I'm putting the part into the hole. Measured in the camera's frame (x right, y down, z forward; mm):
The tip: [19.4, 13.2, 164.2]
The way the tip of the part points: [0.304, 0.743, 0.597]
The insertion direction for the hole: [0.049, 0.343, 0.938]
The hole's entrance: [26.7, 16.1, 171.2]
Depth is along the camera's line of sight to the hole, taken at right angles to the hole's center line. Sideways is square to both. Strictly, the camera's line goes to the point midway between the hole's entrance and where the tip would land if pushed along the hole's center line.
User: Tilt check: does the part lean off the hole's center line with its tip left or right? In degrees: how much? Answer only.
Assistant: Right, 24°
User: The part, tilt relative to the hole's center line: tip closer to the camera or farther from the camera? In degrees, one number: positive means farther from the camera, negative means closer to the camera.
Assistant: -25
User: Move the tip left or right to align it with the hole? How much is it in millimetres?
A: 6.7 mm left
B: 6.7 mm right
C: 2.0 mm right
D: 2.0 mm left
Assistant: B
